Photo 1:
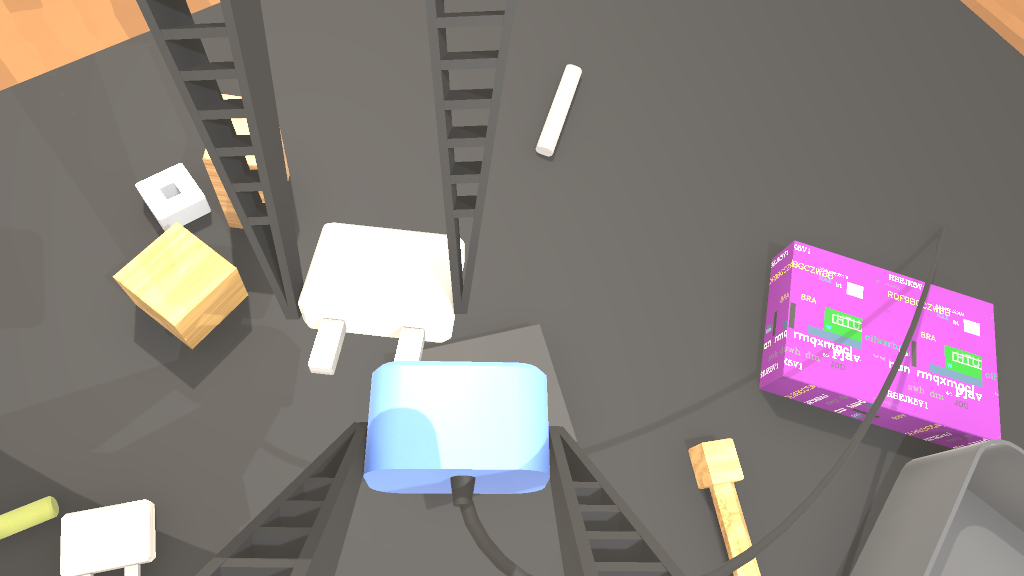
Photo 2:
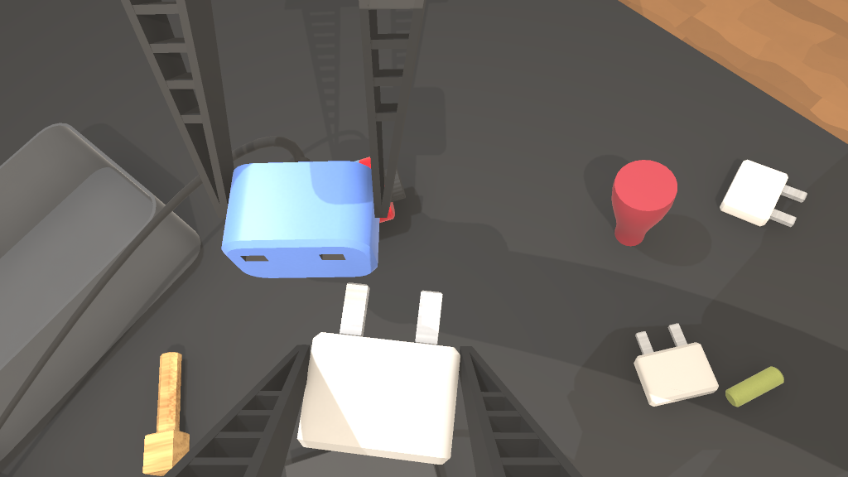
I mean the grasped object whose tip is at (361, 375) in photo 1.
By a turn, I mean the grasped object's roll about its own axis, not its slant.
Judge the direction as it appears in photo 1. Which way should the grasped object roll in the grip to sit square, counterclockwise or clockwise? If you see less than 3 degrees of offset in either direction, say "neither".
counterclockwise
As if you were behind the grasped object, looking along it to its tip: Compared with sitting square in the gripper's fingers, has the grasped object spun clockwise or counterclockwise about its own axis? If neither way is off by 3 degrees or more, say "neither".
counterclockwise
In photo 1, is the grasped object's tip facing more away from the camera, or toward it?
toward
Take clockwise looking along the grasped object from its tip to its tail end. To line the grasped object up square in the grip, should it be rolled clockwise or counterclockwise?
counterclockwise
